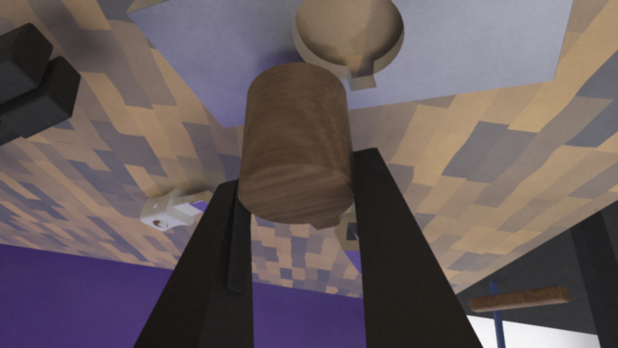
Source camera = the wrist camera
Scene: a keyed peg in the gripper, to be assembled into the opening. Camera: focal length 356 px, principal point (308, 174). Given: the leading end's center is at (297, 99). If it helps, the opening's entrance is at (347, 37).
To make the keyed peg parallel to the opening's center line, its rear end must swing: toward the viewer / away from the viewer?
away
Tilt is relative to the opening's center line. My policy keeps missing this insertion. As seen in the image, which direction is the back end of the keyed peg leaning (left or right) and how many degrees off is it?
Right, 9 degrees
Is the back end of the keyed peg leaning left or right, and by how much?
Right, 9°
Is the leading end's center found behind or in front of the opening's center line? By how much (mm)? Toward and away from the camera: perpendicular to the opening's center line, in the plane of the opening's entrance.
19.8 mm behind
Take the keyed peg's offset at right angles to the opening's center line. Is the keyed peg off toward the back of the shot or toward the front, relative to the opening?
Toward the back
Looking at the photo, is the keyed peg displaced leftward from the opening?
Yes
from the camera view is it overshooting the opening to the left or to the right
to the left
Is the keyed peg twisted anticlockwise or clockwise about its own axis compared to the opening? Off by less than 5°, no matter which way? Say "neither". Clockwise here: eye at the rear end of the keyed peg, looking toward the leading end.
neither
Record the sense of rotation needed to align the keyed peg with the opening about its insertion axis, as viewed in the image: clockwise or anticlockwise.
clockwise
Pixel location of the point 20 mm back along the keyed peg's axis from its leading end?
(297, 146)
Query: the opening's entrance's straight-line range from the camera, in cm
11.8 cm
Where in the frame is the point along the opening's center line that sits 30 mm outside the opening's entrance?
(337, 111)
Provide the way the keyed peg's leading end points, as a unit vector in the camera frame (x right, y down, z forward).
[-0.03, -0.84, 0.54]
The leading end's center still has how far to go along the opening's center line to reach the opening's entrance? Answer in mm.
10.5 mm
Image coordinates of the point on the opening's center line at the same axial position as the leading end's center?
(344, 60)
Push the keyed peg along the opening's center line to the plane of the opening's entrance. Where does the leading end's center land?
(301, 77)
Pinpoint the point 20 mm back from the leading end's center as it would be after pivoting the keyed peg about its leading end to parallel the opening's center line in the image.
(286, 147)
